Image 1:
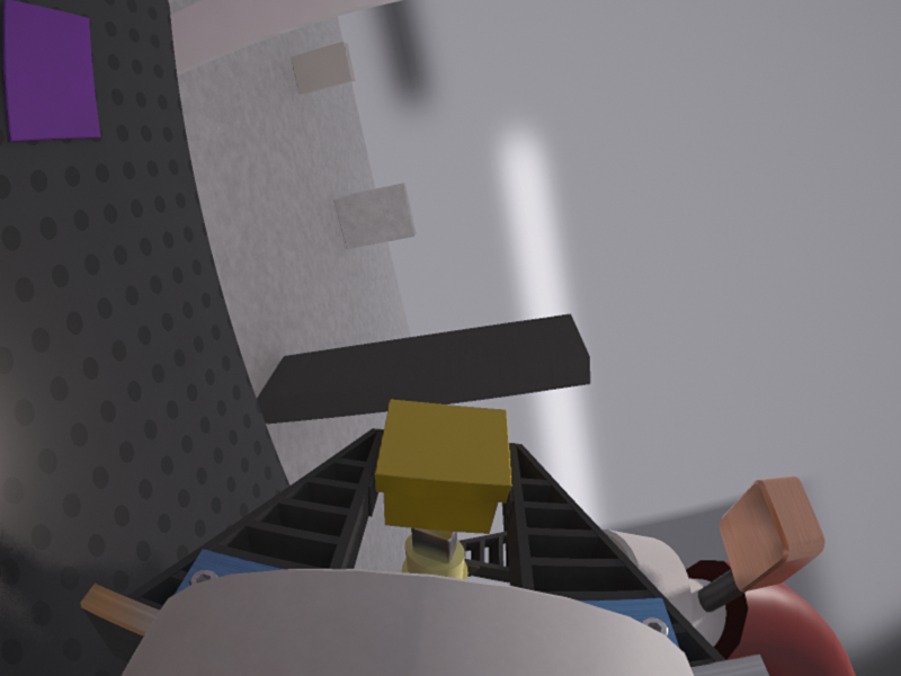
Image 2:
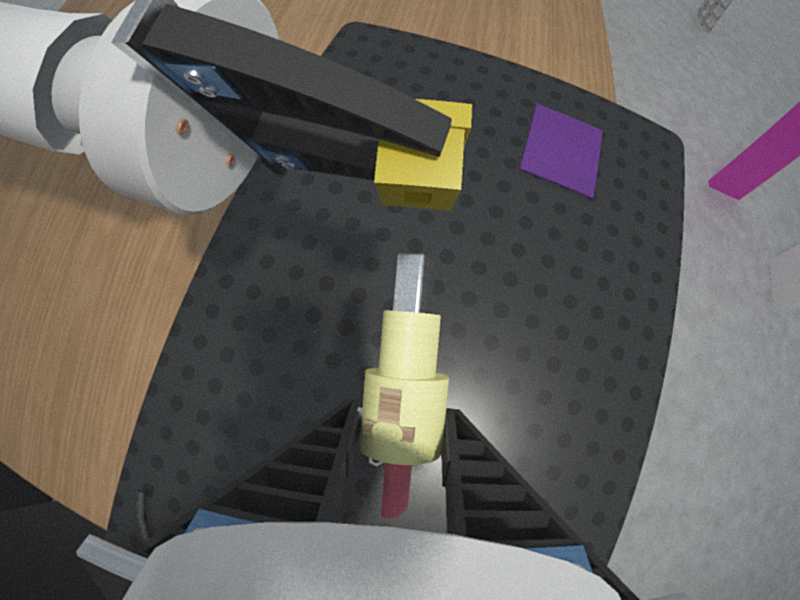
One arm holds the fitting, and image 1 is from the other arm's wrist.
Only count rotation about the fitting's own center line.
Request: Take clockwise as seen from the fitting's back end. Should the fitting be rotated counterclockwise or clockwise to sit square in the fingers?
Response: Clockwise

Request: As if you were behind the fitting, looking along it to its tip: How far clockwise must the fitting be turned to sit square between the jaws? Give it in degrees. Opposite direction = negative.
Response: 18

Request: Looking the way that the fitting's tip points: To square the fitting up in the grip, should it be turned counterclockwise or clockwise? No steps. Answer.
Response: Clockwise
